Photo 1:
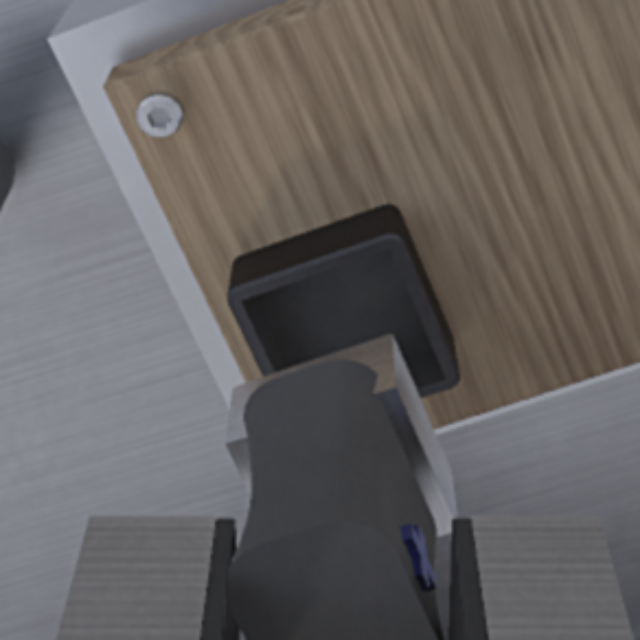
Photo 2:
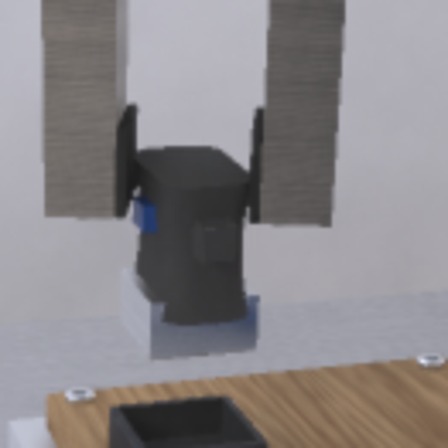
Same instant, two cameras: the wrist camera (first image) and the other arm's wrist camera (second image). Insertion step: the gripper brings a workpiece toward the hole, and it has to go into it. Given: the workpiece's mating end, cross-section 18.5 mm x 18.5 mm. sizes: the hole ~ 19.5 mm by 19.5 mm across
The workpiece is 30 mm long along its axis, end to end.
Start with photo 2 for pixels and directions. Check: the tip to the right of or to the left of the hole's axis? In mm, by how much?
left, 0.2 mm
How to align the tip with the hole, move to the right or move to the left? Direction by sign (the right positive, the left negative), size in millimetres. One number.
0.2
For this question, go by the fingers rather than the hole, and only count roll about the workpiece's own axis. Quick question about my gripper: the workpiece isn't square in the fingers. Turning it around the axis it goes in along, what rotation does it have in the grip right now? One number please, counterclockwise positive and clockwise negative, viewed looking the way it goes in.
21°
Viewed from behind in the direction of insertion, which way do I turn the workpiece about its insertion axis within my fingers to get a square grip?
Clockwise
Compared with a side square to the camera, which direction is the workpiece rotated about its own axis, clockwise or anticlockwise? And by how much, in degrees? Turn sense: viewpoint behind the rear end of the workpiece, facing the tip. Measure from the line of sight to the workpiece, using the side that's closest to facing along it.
anticlockwise, 18 degrees
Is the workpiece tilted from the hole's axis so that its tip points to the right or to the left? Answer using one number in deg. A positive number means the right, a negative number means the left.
0
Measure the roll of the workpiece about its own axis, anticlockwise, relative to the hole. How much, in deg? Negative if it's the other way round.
0
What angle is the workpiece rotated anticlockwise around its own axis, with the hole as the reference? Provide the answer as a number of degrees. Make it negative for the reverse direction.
0
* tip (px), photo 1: (343, 424)
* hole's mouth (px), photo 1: (344, 340)
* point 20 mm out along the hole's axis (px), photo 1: (345, 447)
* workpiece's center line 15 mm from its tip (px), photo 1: (343, 521)
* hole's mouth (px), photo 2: (186, 423)
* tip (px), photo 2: (187, 337)
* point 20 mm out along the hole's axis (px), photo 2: (189, 316)
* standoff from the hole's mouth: 16.1 mm
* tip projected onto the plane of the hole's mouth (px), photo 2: (185, 423)
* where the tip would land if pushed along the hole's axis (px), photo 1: (342, 340)
